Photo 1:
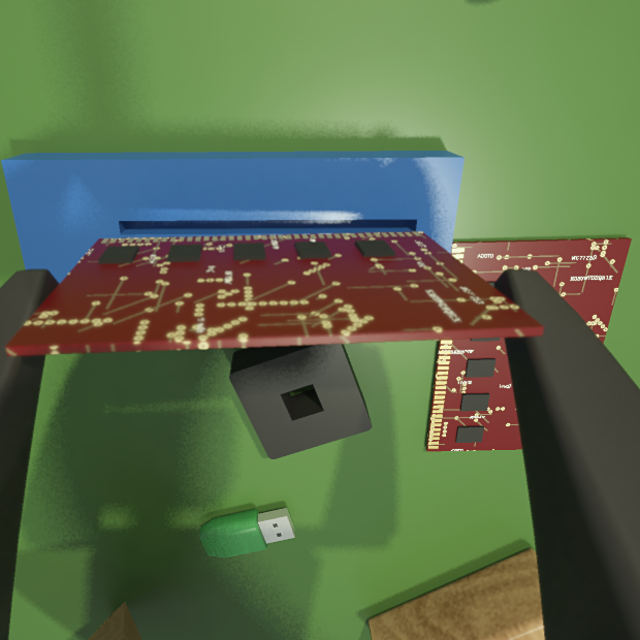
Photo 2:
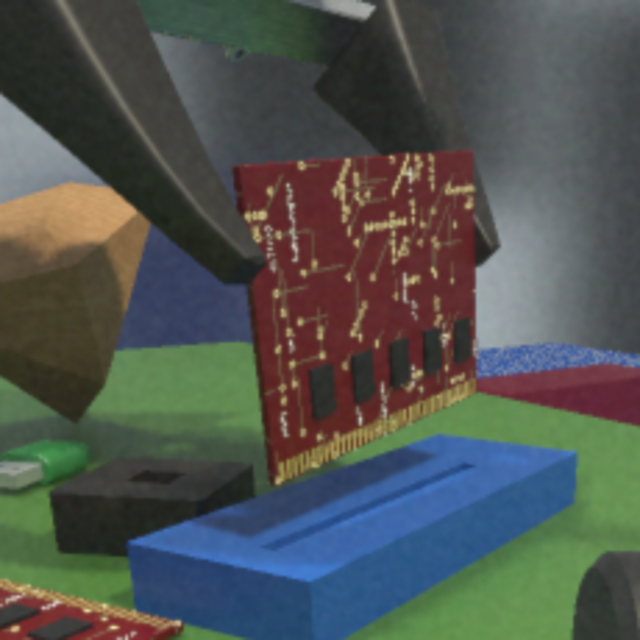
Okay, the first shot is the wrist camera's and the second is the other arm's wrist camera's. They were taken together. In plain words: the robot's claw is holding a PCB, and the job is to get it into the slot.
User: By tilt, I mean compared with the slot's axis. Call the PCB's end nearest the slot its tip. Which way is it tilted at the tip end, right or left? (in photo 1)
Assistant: left
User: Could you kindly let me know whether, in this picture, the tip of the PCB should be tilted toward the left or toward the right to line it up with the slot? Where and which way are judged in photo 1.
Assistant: The tip should be tilted toward the right.
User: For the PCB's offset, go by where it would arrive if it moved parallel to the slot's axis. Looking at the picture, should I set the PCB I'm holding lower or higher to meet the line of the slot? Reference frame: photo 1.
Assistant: lower
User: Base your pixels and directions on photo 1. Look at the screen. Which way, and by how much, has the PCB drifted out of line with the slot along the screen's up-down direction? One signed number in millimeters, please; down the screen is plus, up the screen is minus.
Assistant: -1.4 mm
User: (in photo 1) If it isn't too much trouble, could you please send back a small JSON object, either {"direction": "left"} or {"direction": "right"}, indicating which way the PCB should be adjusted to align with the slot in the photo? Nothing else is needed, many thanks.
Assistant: {"direction": "right"}
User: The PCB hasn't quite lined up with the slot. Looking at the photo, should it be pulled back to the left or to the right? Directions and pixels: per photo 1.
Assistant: It should be pulled back to the right.
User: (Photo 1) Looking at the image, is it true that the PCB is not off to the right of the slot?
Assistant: Yes
